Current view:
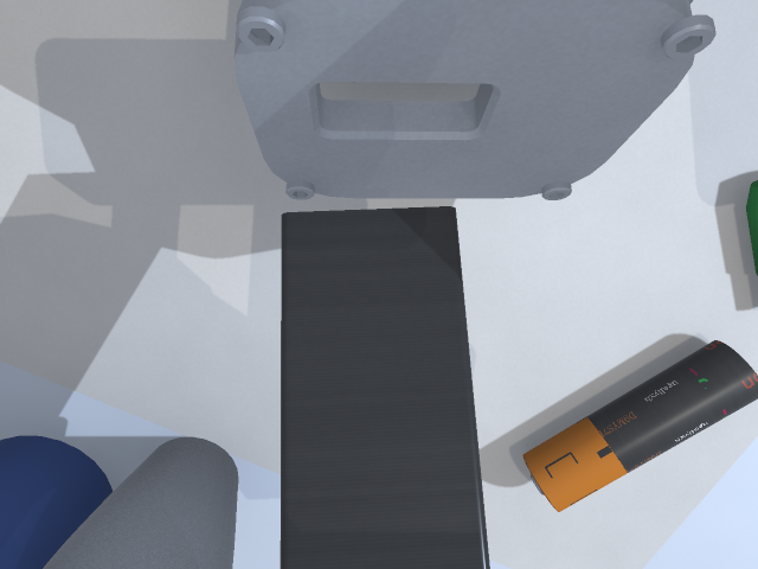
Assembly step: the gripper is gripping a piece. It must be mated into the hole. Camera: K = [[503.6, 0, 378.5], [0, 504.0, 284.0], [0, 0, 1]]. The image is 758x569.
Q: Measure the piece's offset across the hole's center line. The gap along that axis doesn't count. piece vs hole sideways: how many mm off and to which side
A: 6 mm, left
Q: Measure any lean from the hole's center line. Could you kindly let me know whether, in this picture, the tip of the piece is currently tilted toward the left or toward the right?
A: The tip is tilted toward the left.
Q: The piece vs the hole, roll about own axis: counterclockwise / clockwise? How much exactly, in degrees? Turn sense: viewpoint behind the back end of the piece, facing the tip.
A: 1 degree counterclockwise
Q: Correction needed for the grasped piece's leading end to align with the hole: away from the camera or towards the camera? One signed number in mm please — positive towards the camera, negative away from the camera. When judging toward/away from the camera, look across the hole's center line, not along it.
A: 3
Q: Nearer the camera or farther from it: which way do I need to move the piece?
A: Nearer the camera.
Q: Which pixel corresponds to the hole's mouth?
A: (402, 113)
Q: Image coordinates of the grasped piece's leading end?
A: (369, 224)
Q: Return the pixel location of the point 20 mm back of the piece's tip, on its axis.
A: (375, 353)
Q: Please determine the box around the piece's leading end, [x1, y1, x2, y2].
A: [279, 205, 457, 241]
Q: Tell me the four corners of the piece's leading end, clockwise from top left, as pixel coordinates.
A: (279, 212), (457, 205), (445, 235), (292, 241)
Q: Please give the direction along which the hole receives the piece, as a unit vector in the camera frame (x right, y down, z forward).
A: [-0.02, -0.96, 0.27]
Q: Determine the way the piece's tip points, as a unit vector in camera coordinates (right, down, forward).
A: [-0.05, -0.96, 0.26]
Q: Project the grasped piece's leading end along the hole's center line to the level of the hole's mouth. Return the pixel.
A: (367, 126)
